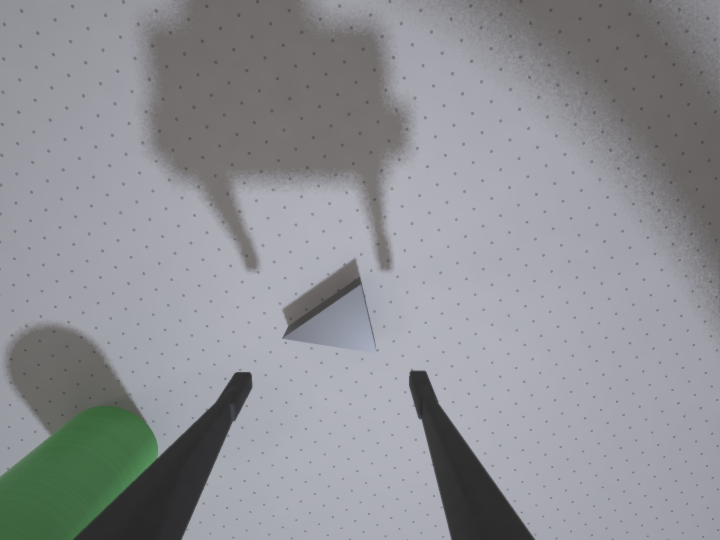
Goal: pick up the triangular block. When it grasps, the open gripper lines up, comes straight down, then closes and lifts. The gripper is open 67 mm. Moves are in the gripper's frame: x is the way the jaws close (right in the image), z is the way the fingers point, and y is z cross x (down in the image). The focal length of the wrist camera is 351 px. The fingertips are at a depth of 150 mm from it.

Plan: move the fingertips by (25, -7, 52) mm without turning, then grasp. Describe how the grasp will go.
A finger hits the triangular block on the way in.

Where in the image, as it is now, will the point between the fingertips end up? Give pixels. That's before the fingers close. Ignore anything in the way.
(380, 320)

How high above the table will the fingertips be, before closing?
11 mm
